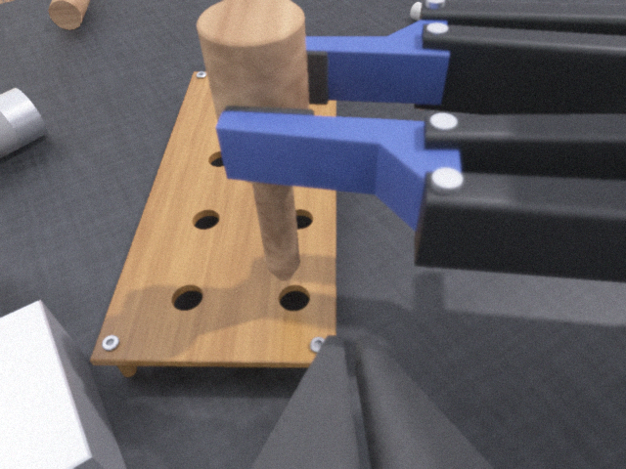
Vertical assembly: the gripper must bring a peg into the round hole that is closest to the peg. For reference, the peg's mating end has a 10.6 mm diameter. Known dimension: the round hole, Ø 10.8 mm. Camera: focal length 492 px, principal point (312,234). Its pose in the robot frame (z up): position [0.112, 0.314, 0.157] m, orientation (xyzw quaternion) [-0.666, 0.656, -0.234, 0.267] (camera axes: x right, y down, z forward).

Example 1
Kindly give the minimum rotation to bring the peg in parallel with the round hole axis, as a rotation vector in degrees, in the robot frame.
[0, 0, 0]
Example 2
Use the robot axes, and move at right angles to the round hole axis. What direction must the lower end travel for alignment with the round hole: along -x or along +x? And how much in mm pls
0.2 mm -x
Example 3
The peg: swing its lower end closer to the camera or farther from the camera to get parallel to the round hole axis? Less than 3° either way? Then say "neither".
neither
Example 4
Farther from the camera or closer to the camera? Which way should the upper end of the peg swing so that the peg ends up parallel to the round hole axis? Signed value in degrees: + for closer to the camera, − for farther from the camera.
0
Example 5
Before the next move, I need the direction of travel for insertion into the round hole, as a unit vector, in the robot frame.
[0.00, 0.00, -1.00]
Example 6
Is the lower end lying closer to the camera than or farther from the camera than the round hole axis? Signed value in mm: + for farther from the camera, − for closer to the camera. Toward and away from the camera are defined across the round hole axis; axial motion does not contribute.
0.6
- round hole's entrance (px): (294,297)
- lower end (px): (284,274)
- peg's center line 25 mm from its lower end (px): (277,221)
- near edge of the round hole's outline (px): (296,311)
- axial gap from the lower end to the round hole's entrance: 12.9 mm
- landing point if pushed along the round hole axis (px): (287,297)
